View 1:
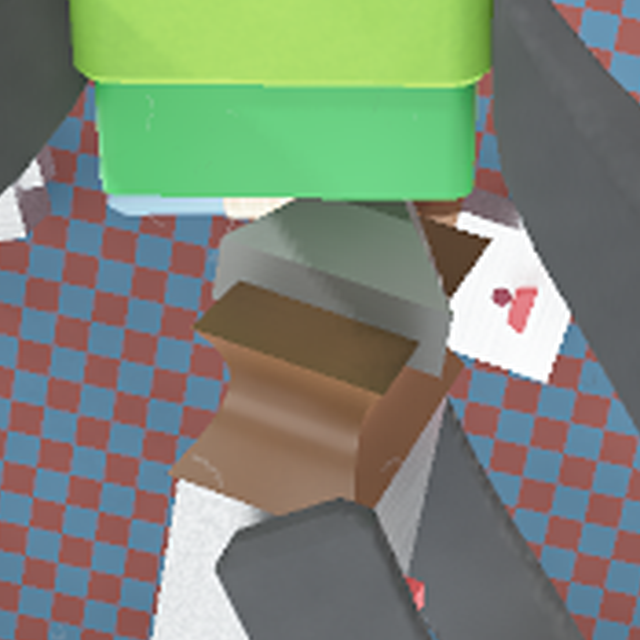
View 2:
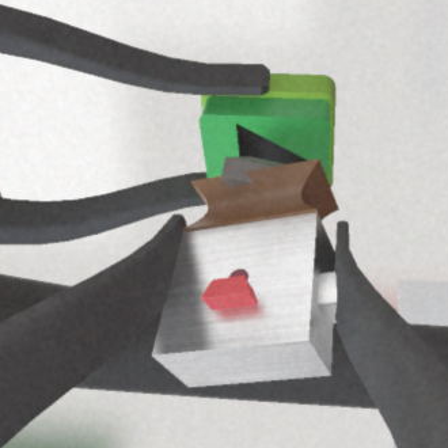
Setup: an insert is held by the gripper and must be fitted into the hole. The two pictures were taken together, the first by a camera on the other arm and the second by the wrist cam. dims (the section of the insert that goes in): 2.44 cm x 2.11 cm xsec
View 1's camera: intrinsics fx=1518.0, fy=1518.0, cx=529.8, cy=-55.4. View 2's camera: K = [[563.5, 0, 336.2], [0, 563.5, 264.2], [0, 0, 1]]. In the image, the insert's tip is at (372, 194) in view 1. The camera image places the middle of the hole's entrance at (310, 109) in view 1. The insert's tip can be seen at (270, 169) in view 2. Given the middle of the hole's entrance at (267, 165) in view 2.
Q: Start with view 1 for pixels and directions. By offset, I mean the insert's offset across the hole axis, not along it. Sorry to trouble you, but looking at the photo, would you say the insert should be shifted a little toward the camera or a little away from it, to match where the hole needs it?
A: toward
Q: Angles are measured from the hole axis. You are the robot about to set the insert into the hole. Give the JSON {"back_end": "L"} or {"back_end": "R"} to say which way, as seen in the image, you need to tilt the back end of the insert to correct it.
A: {"back_end": "R"}
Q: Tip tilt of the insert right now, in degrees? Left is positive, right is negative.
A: -11°
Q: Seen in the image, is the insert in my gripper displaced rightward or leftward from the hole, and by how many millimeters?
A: Rightward, 5.9 mm
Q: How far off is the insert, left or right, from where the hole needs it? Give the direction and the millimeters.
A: 5.9 mm right
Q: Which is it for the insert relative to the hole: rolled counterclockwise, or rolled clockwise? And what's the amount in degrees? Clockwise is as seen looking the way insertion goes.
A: 17° counterclockwise
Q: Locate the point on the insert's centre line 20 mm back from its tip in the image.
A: (338, 366)
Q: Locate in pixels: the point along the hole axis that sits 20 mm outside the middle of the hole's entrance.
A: (315, 291)
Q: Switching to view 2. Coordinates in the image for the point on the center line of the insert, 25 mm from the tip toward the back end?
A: (260, 241)
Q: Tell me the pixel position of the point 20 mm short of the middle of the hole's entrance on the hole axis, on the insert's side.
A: (260, 208)
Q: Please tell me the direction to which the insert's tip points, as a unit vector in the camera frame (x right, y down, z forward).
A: [0.03, -0.82, 0.58]
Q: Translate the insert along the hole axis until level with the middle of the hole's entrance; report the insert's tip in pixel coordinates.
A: (273, 149)
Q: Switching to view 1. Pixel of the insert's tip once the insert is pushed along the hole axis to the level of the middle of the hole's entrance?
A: (371, 101)
